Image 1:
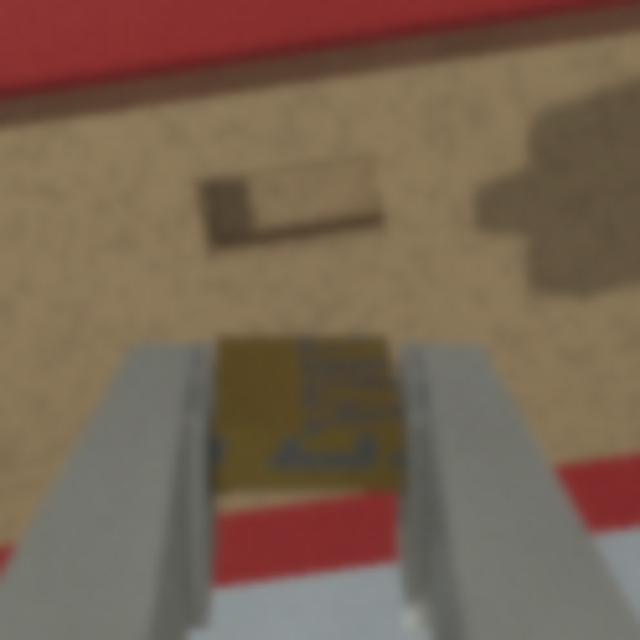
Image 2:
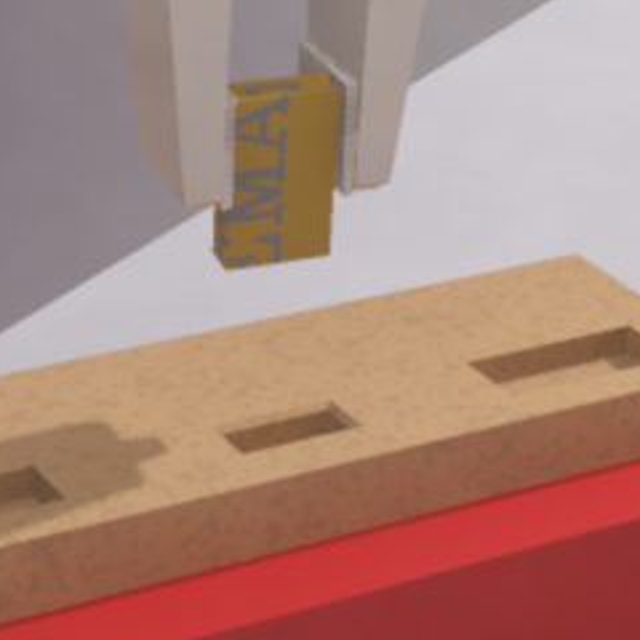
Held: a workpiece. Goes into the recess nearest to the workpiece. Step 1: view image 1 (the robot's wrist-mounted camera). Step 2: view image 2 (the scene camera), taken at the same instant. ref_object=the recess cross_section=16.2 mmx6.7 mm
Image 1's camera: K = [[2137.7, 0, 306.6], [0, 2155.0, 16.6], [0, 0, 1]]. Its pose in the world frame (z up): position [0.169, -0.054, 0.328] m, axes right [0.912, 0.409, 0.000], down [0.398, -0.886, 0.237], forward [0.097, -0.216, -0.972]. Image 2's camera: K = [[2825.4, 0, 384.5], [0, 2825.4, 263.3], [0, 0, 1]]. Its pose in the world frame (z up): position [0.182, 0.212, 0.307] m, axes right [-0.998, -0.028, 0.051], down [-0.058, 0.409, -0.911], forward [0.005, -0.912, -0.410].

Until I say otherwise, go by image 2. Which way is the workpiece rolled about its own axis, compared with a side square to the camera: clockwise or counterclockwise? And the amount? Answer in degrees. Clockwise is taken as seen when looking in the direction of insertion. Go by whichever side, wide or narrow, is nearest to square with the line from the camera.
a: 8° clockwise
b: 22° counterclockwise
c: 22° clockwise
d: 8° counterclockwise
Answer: b
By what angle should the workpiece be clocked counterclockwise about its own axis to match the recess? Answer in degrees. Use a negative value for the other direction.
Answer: 9
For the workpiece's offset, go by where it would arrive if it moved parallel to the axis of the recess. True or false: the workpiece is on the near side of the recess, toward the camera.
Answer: False
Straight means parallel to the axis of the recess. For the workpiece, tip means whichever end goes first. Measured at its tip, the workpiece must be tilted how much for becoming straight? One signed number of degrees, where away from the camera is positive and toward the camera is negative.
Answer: -6°
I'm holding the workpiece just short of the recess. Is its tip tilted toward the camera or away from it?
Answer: Away from the camera.
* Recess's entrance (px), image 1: (295, 207)
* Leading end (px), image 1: (301, 361)
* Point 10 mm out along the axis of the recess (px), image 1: (294, 244)
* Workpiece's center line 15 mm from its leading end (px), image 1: (306, 419)
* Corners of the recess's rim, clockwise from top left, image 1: (204, 187), (375, 161), (385, 228), (216, 254)
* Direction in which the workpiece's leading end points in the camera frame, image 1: [-0.03, -0.14, 0.99]
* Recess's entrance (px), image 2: (287, 426)
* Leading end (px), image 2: (271, 256)
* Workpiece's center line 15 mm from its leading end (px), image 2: (276, 153)
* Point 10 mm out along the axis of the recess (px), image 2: (289, 357)
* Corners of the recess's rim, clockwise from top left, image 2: (219, 428), (327, 403), (353, 424), (244, 450)
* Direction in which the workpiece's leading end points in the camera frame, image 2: [-0.06, 0.87, 0.50]
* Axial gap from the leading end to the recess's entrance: 22 mm
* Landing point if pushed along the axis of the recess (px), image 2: (265, 406)
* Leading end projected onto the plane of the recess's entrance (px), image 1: (302, 271)
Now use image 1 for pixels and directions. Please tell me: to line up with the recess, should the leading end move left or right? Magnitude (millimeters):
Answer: 1 mm left
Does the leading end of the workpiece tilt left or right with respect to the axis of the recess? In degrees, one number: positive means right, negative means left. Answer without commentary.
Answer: -1
